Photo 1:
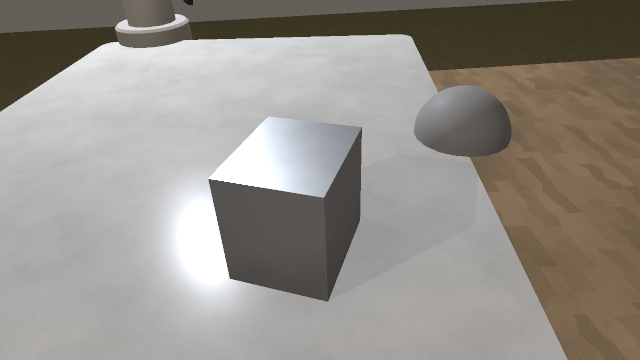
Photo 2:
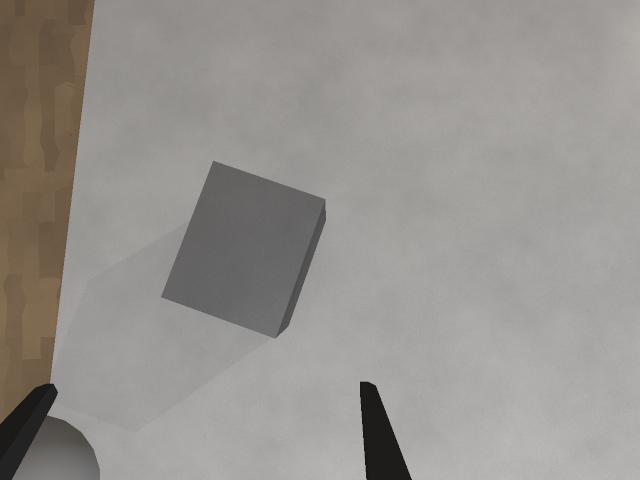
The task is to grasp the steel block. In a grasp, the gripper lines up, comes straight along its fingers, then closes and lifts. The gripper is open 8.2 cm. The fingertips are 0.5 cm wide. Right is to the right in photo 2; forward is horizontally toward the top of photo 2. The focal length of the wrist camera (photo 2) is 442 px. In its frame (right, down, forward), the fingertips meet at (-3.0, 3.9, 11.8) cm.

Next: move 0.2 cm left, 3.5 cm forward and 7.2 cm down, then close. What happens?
It swings in the fingers, since they grip too far from its center of mass.

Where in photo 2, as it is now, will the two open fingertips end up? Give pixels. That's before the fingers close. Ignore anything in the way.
(156, 268) and (343, 266)

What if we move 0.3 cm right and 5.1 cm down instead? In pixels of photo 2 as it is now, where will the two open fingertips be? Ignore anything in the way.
(145, 357) and (358, 355)

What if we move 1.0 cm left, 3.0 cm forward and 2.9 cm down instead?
(86, 278) and (325, 276)
